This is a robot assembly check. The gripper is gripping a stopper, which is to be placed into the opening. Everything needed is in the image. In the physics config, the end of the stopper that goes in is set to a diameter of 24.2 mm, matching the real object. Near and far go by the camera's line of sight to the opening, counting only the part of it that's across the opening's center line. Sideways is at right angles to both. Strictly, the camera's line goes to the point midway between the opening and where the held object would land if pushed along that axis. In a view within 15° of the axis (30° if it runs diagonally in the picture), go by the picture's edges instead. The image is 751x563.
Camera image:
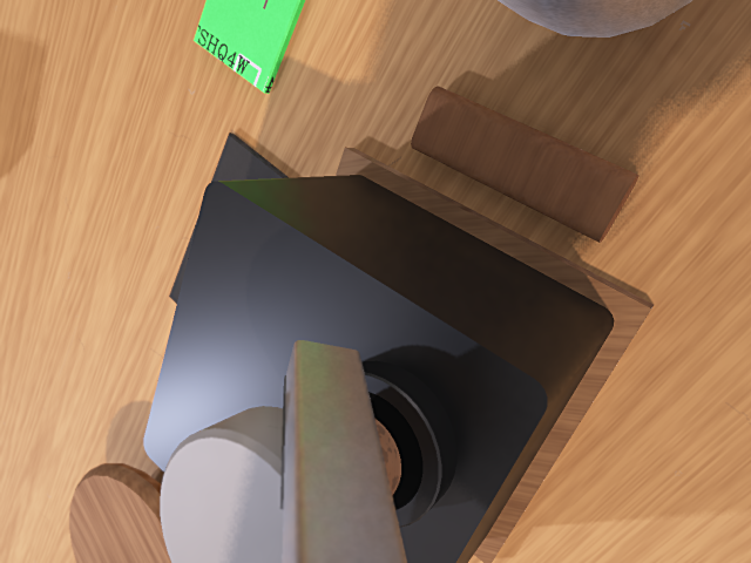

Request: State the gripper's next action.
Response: It's lined up and straight, so slide it straight in.

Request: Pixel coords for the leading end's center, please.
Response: x=358, y=456

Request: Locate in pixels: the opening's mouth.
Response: x=365, y=451

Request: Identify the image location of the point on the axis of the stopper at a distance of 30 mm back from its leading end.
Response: x=247, y=536

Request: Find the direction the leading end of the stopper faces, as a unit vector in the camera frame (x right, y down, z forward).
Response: [0.53, -0.14, 0.84]

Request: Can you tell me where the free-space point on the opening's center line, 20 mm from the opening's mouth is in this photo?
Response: x=300, y=501

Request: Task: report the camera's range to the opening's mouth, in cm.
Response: 11.9 cm

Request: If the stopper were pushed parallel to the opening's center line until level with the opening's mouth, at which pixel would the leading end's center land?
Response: x=365, y=451

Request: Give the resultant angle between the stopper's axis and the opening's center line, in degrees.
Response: 2°
